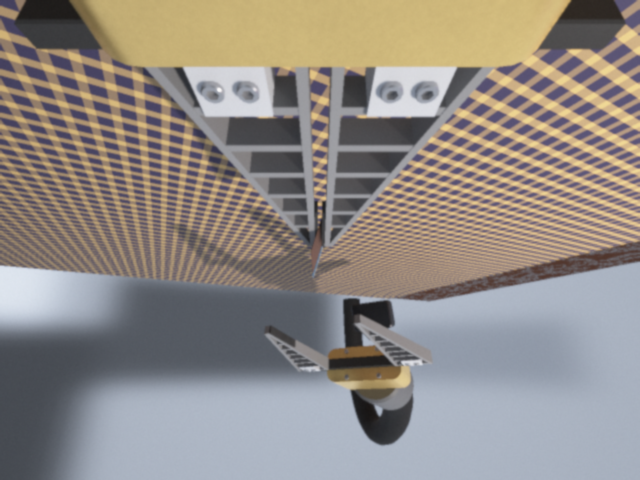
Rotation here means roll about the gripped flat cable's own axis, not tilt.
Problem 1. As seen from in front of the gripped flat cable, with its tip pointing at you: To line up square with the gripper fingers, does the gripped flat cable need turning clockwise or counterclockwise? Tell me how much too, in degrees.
16° clockwise
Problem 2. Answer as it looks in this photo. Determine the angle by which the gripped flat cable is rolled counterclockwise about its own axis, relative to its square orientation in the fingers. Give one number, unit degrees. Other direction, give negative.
-16
